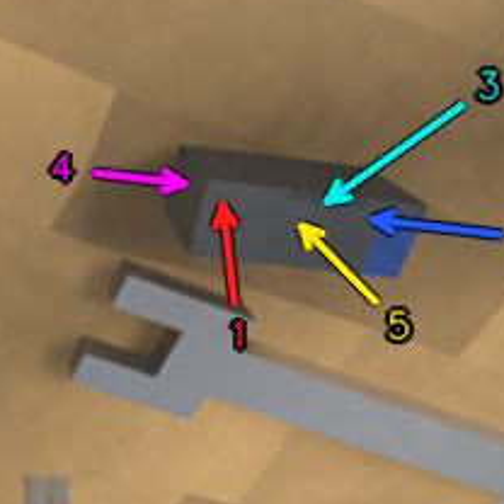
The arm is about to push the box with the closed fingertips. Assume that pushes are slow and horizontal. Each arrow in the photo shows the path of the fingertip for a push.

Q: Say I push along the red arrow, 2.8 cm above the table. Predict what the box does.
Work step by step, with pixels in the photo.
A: The push goes from [234, 302] to [223, 205].
In the photo, it goes mostly up.
The center of mass is at [284, 208]. Projected to the push's height, it's at [297, 222].
The push's line passes left of the center of mass.
Pushing up, left of the center of mass, turns it clockwise.
Answer: It slides, and turns clockwise by about 30° (seen from above).
